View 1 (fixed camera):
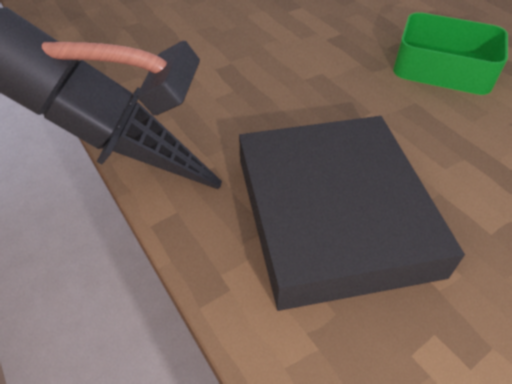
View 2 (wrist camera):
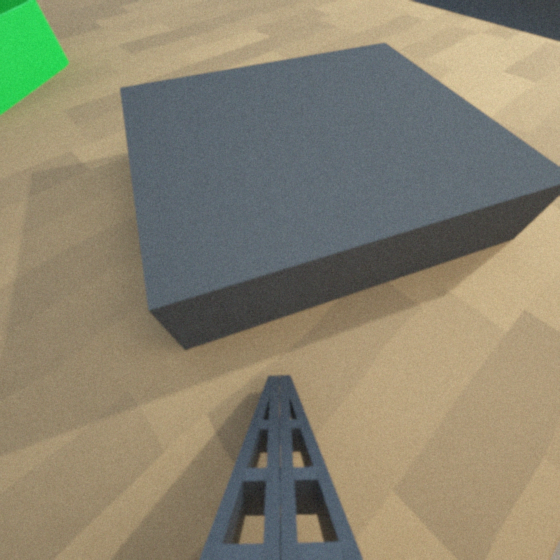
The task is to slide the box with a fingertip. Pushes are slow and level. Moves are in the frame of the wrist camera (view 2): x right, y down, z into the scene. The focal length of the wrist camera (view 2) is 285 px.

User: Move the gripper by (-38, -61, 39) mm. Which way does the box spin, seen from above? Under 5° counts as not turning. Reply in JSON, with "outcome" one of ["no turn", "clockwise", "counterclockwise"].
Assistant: {"outcome": "clockwise"}
